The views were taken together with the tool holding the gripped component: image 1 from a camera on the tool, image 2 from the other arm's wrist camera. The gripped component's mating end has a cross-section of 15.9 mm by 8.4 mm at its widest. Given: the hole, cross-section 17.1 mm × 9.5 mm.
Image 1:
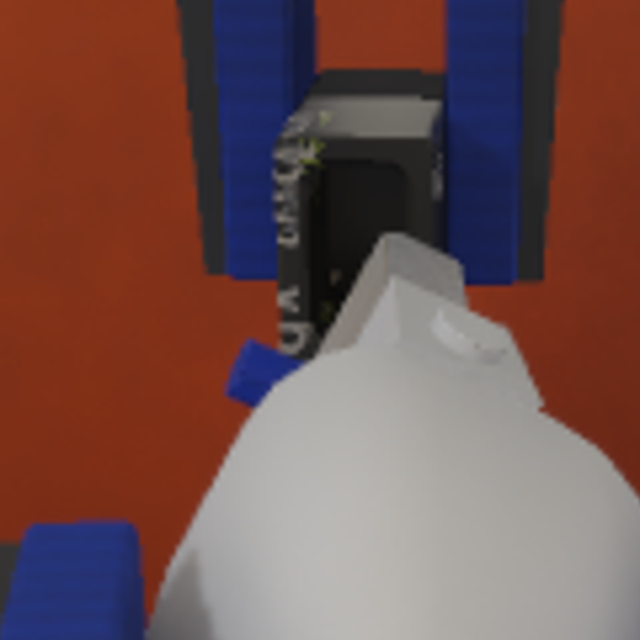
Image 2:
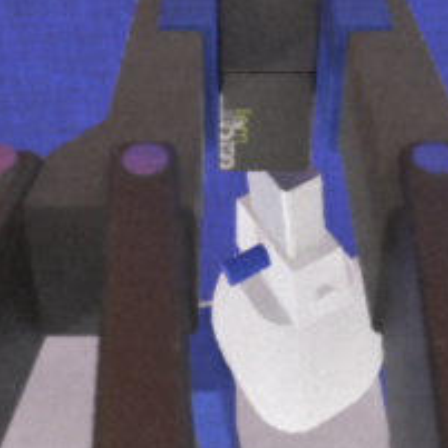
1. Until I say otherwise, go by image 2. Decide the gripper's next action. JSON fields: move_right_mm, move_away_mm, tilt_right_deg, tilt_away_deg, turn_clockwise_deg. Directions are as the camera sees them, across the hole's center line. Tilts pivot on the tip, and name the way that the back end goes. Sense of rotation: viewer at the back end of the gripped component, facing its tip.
{"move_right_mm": -3.6, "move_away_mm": -3.4, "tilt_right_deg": -6, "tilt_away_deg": -9, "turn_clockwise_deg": -28}
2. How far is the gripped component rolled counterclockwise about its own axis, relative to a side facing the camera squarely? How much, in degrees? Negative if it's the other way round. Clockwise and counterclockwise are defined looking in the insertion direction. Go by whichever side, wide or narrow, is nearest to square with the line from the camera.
-27
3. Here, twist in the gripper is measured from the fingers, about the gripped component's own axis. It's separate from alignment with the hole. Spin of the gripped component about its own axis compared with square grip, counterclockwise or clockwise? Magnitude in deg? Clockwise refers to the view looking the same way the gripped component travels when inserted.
clockwise, 27°
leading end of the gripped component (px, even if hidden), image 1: (387, 314)
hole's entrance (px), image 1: (355, 257)
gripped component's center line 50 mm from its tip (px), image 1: (403, 602)
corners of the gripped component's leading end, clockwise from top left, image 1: (386, 227), (463, 264), (388, 395), (313, 362)
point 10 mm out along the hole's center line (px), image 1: (344, 285)
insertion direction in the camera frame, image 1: [0.08, -0.48, 0.88]
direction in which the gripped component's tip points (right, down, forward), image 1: [-0.03, -0.60, 0.80]
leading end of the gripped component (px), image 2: (281, 158)
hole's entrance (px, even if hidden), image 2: (262, 131)
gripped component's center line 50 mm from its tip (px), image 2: (296, 314)
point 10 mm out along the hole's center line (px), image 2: (260, 175)
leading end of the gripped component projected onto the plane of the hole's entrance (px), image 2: (282, 121)
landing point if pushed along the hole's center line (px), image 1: (394, 289)
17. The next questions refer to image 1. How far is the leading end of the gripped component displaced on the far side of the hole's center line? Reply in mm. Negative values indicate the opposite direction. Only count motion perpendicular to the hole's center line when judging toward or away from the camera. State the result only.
2
